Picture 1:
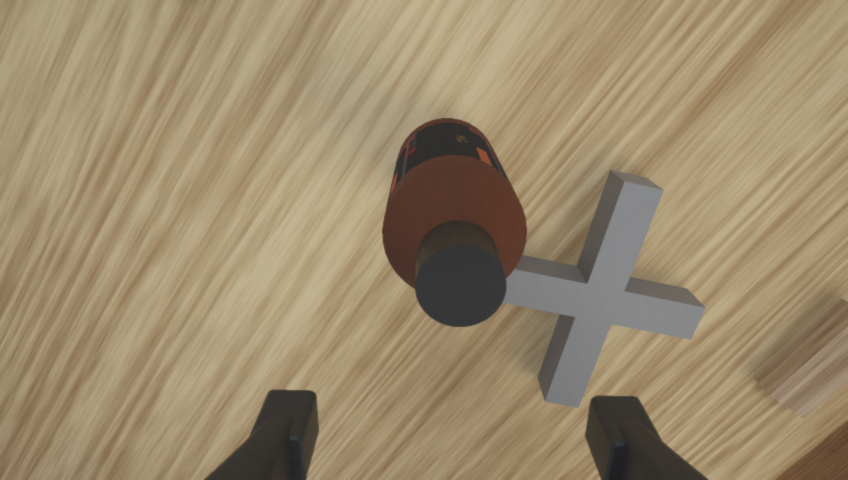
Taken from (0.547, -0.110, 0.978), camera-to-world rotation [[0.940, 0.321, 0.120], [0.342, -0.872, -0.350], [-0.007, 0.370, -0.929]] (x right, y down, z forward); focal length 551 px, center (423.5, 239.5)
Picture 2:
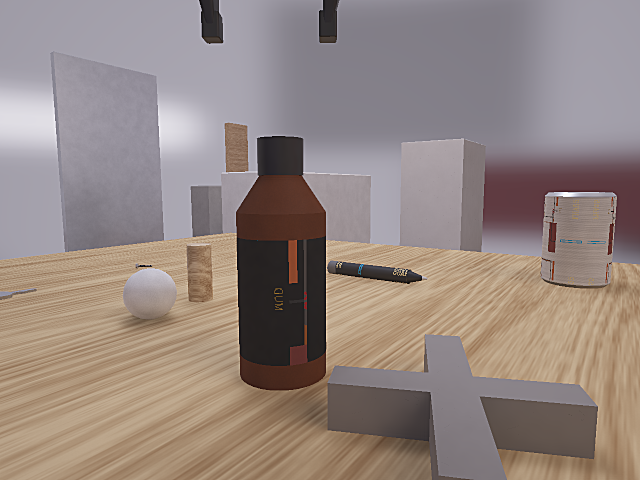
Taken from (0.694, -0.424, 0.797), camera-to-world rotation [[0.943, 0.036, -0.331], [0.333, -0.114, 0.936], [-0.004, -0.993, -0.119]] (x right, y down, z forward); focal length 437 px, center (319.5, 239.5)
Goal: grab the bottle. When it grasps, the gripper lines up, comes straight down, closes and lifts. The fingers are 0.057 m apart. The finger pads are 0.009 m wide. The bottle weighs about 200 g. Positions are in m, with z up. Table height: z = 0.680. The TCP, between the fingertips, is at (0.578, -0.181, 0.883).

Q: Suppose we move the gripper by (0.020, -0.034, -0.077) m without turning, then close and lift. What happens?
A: The fingers miss it, and close on air.

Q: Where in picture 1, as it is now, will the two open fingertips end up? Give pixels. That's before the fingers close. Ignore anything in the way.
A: (385, 360) and (540, 363)

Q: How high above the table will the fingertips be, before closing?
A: 0.126 m
